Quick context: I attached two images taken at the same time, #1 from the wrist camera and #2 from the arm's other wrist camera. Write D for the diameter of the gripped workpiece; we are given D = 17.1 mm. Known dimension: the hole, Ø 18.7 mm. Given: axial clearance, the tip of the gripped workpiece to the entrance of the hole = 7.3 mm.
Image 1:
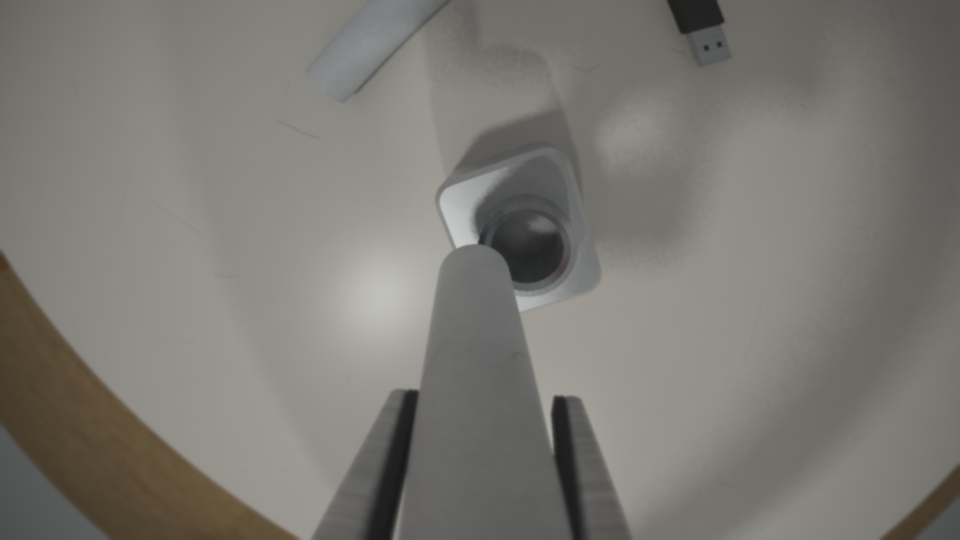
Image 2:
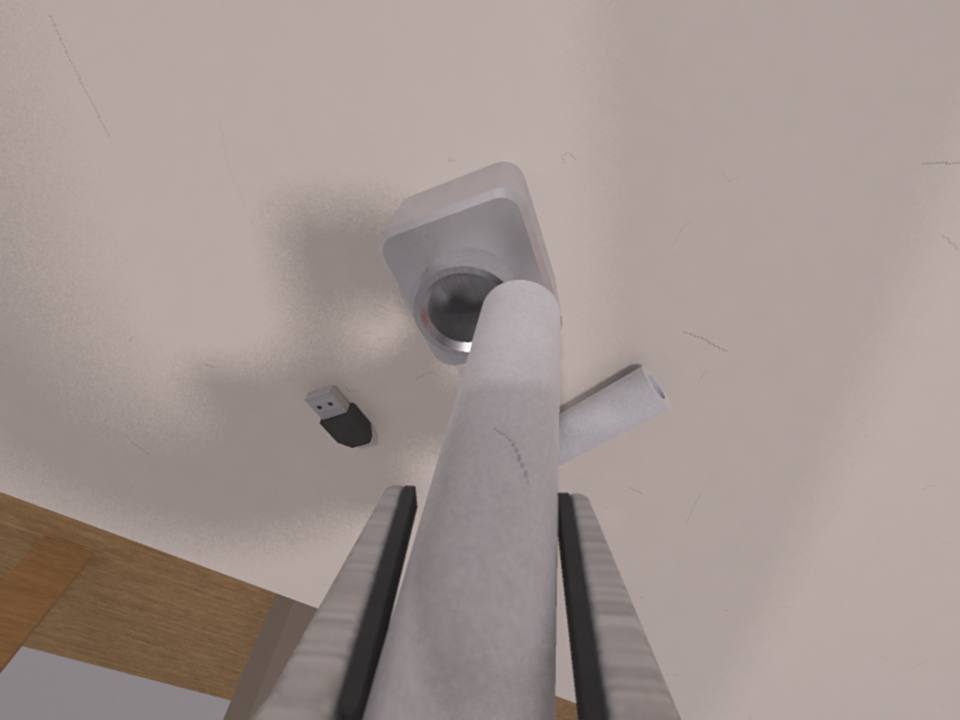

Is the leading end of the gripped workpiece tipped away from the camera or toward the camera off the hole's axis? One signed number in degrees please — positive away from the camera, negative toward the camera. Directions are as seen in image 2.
-0.5

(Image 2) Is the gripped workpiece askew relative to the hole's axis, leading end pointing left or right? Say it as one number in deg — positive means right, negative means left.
5.3

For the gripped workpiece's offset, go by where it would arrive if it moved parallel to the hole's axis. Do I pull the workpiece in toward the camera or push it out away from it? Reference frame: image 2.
Push it out away from the camera, 5.4 mm.

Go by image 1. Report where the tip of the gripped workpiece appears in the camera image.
(474, 278)

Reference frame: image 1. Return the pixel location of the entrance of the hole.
(527, 251)

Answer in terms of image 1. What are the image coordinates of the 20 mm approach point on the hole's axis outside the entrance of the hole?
(531, 283)

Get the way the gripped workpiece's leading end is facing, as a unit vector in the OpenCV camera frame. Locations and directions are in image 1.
[-0.03, -0.36, 0.93]

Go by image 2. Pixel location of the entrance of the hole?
(465, 314)

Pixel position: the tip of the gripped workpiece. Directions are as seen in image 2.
(520, 315)

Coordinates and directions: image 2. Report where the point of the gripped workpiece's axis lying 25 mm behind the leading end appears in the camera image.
(509, 392)

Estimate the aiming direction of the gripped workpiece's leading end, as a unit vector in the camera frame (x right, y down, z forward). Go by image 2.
[0.15, -0.61, 0.78]

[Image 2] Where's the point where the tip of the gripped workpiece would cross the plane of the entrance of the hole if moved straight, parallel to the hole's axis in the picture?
(520, 298)

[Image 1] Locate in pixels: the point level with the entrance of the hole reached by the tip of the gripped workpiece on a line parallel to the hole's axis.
(476, 267)

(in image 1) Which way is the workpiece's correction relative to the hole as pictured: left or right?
Right

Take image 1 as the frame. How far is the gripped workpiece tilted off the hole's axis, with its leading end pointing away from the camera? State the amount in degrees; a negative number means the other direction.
0.3
